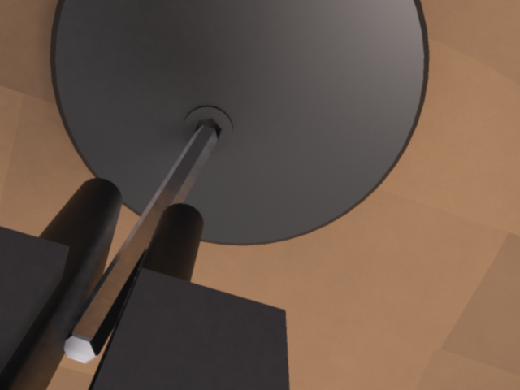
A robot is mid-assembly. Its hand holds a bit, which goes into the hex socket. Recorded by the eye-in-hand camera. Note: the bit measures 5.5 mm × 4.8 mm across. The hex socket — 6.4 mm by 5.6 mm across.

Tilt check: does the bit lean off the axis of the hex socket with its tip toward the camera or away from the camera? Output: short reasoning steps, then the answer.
If it were straight, the bit would be seen about 19° from end-on
It's seen about 27° from end-on
Its back end leans 27 - 19 = 8° away from the camera, so its tip points toward the camera
Final answer: Toward

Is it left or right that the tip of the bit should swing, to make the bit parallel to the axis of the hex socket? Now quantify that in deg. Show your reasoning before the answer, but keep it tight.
Tip at [206, 135]
50 mm back along its center line: [135, 255]
If it were straight, that would be at [188, 233]
The difference has a component of 49.0 px left
At about 6.17 px/mm, that's 49.0 / 6.17 = 7.9 mm
Its back end leans asin(7.9 / 50) = 9° that way, so its tip points right
Final answer: Left, 9 degrees

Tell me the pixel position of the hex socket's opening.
[207, 131]

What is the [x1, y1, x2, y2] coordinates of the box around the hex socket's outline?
[195, 119, 220, 143]

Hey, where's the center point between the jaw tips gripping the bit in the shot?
[130, 249]

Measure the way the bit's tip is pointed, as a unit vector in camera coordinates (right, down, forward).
[0.16, -0.48, 0.86]

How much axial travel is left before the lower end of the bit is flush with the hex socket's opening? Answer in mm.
2.5 mm

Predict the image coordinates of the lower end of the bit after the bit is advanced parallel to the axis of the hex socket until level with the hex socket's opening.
[207, 132]
